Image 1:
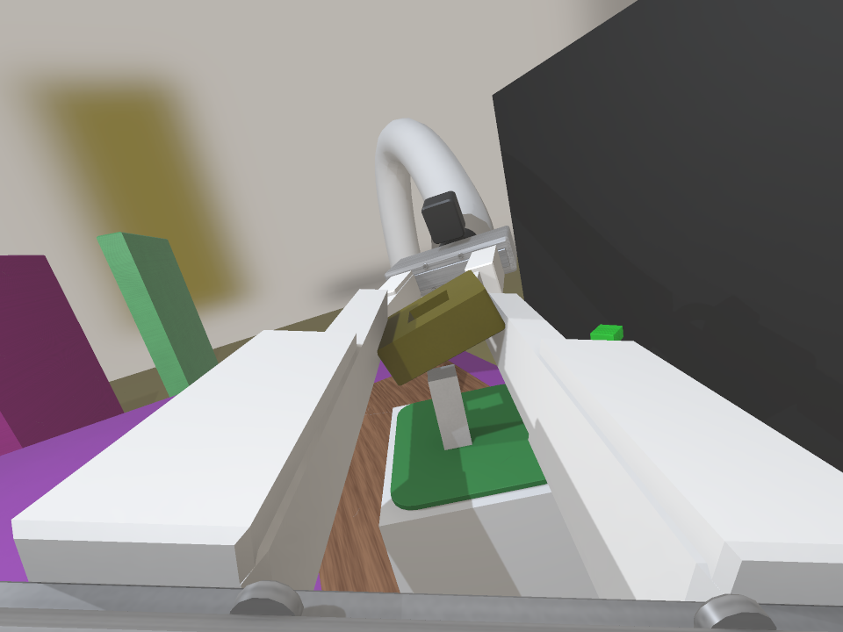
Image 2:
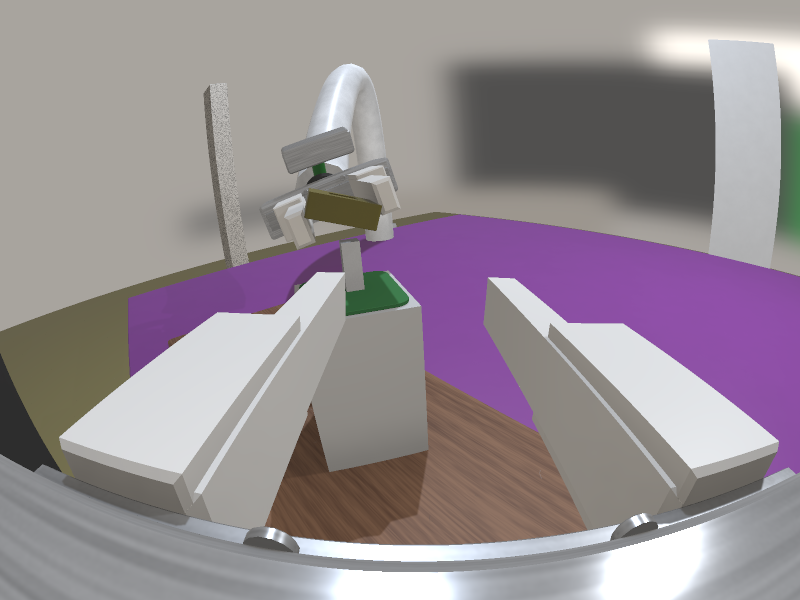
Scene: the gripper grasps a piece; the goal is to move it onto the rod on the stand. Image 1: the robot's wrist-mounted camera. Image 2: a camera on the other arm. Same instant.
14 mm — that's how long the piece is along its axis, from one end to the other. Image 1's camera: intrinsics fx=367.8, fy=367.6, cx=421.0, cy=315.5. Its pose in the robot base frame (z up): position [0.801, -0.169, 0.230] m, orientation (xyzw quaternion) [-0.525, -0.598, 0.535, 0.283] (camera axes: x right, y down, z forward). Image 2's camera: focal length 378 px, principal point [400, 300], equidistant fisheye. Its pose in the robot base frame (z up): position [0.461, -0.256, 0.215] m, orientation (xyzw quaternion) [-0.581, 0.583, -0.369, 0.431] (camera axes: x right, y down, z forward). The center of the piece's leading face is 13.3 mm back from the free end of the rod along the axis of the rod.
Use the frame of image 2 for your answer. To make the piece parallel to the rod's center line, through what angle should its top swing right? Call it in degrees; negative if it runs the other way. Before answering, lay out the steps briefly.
Leading end at [337, 219]
10 mm back along its center line: [341, 203]
If it were straight, that would be at [336, 203]
The difference has a component of 5.3 px right
At about 1.72 px/mm, that's 5.3 / 1.72 = 3.1 mm
Its top leans asin(3.1 / 10) = 18° that way, so its leading end points left
Answer: -18
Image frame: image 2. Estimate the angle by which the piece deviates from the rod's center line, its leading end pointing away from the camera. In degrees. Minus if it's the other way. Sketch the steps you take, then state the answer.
If it were straight, the piece would be seen about 82° from end-on
It's seen about 83° from end-on
Its top leans 83 - 82 = 1° away from the camera, so its leading end points toward the camera
Answer: -1
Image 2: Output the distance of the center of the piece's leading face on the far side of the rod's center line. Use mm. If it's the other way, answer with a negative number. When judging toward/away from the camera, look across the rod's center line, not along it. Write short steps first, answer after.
Image 2: leading end at [337, 219], rod at [349, 240]
Image 1: leading end at [447, 338], rod at [441, 372]
Let g be the gap along the axis, d the offset away from image 2's camera, and s the offset to the right in image 2
s ≈ -5.2 mm
In image 2 it looks 13.0 mm out along the axis: 0.98 g + 0.19 d = 13.0
In image 1 it looks 11.9 mm out along the axis: 0.91 g - 0.41 d + 0.06 s = 11.9
Solving: g = 13.3 mm, d = -0.2 mm
Answer: -0.2
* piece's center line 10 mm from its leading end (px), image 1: [434, 315]
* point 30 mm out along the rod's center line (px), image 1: [424, 298]
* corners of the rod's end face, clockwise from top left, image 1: [427, 369], [454, 364], [457, 375], [427, 382]
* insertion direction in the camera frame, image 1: [0.22, 0.94, 0.27]
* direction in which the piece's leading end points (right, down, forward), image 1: [0.51, 0.83, 0.23]
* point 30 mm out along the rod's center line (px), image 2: [343, 190]
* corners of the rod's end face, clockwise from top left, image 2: [338, 240], [356, 237], [359, 241], [340, 243]
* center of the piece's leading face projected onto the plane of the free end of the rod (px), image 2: [340, 241]
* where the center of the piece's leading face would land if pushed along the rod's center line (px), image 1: [454, 370]
